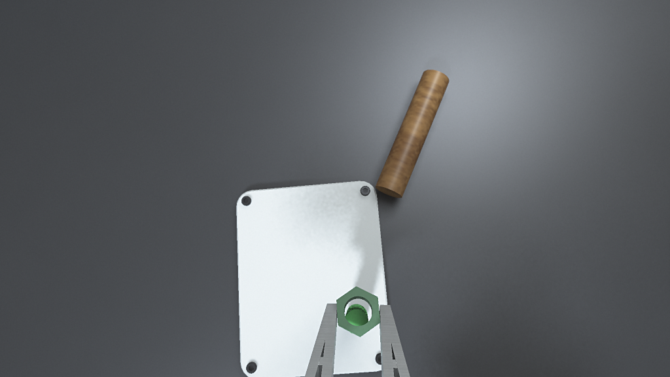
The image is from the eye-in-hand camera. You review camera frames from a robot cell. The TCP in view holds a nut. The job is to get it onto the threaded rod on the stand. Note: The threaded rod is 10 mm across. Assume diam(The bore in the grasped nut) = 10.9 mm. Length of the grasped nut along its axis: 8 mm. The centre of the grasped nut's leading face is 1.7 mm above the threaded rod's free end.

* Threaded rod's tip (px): (356, 321)
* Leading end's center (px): (358, 312)
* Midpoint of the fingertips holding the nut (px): (358, 310)
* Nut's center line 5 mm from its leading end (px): (358, 311)
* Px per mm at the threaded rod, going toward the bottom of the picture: 2.6
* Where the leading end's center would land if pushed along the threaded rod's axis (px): (358, 312)
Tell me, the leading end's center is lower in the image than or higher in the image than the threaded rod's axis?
Higher
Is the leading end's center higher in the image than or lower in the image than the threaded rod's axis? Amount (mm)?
3.6 mm higher
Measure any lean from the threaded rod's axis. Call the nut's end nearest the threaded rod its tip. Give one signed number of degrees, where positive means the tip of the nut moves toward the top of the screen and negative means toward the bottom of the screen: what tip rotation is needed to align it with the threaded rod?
10
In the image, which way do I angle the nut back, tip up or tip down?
Tip up
